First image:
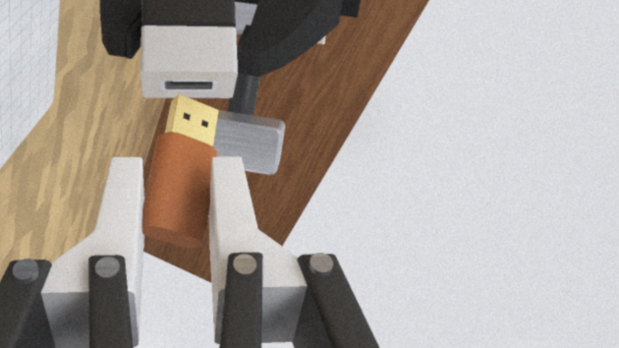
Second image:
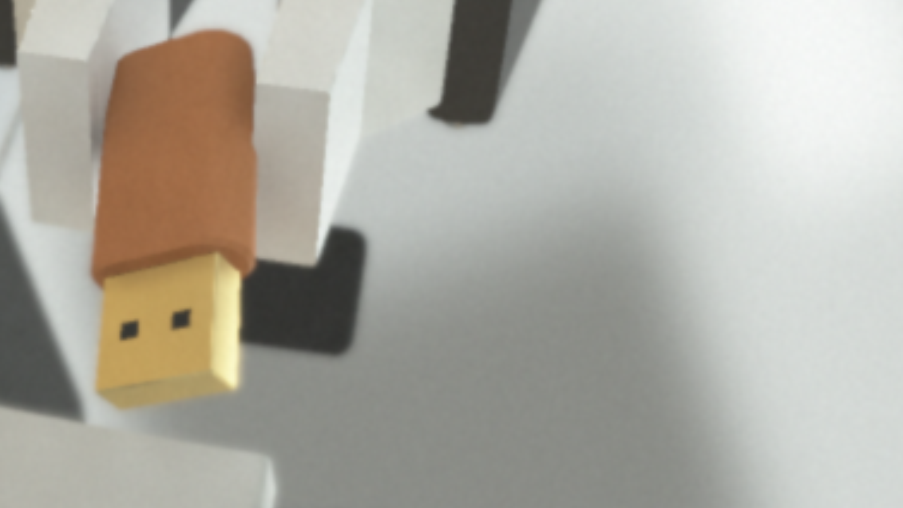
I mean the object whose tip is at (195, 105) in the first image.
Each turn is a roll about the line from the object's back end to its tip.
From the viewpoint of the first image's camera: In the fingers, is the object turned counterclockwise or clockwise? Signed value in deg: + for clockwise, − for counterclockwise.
26.0

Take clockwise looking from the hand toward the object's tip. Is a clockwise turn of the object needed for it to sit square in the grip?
no
